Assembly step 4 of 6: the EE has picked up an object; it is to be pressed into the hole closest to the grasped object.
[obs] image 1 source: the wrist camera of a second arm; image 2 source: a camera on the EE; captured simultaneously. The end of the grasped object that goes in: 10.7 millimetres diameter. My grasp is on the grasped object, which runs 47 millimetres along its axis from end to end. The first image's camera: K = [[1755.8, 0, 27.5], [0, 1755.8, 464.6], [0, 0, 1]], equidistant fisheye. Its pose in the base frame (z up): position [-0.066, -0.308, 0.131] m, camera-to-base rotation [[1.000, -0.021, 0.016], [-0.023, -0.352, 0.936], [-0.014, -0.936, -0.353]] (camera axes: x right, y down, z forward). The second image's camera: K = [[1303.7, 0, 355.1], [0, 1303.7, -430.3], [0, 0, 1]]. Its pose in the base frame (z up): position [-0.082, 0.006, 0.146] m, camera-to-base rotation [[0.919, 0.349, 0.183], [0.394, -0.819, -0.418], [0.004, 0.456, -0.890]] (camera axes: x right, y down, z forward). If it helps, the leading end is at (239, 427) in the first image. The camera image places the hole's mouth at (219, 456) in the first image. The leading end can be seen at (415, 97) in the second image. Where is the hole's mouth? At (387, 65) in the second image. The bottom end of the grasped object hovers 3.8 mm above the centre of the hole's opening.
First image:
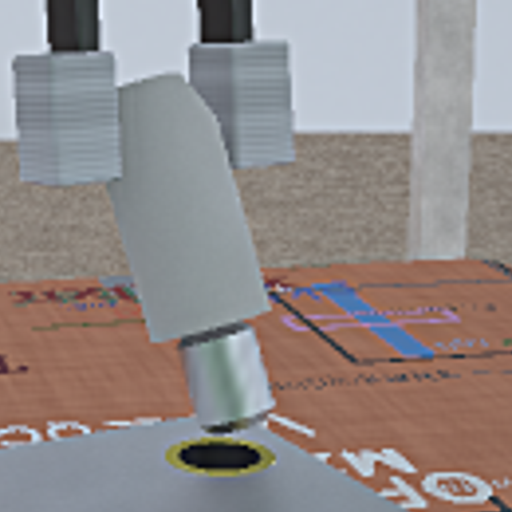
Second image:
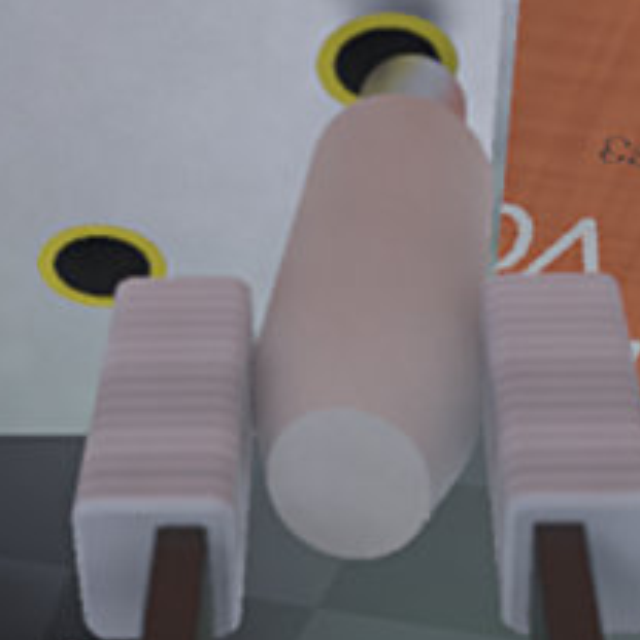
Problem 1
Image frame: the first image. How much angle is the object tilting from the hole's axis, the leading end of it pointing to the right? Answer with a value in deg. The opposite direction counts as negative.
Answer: 17

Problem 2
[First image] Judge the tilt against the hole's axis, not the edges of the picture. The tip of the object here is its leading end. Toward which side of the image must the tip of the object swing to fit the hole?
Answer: Left

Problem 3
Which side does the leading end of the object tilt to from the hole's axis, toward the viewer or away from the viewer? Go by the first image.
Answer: toward

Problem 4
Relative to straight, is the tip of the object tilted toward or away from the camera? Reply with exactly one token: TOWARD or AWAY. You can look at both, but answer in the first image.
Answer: TOWARD

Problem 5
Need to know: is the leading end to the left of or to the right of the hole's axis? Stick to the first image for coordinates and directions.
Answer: right

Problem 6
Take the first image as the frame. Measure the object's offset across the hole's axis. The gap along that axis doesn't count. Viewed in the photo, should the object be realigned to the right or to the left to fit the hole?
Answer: Left

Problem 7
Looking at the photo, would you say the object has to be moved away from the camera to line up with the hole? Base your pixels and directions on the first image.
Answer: No

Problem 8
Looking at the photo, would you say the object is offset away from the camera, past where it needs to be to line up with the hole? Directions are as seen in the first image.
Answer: Yes
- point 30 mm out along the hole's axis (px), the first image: (224, 236)
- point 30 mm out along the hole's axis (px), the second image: (396, 354)
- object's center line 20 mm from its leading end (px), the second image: (393, 221)
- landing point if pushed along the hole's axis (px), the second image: (413, 67)
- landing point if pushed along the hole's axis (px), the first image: (238, 454)
